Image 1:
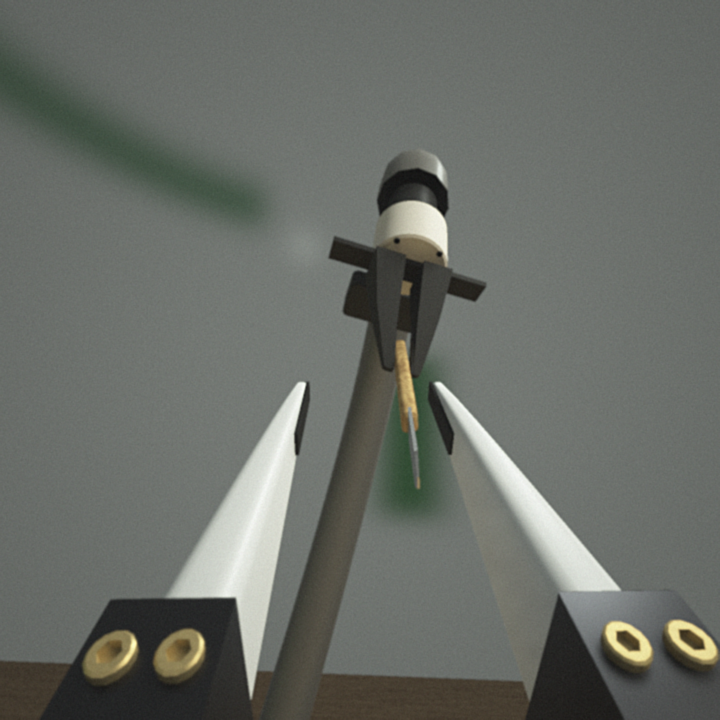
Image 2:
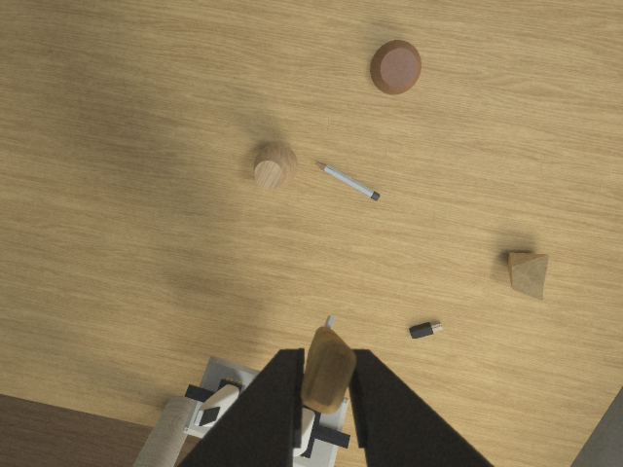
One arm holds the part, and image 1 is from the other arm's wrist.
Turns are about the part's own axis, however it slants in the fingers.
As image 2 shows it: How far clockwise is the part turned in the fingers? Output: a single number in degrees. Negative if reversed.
+22
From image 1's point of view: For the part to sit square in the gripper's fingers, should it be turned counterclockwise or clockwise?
Clockwise
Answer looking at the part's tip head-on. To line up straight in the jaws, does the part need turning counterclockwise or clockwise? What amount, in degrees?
22° clockwise
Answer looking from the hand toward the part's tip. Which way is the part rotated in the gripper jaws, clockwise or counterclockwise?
Clockwise
